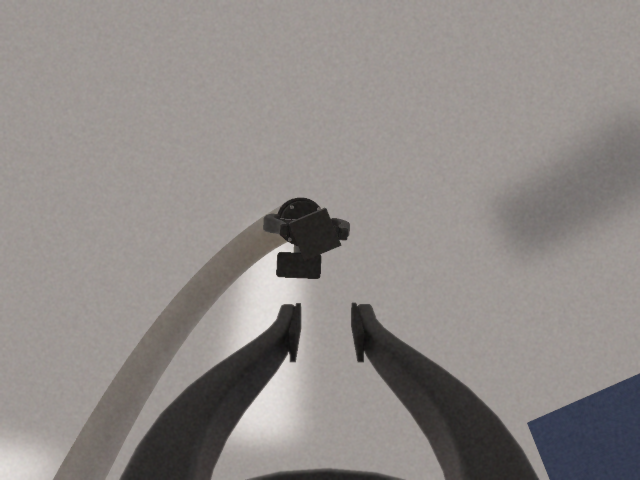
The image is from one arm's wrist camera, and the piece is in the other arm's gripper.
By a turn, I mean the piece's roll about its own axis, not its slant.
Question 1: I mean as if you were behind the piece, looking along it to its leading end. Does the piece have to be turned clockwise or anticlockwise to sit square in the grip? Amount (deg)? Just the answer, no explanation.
anticlockwise, 27°

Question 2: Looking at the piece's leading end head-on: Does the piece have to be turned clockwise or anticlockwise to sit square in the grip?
clockwise

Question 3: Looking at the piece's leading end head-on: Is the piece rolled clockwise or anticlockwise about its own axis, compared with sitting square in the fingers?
anticlockwise

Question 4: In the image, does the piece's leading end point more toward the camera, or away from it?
toward

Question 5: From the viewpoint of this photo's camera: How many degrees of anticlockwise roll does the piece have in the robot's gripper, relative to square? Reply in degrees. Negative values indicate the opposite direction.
27
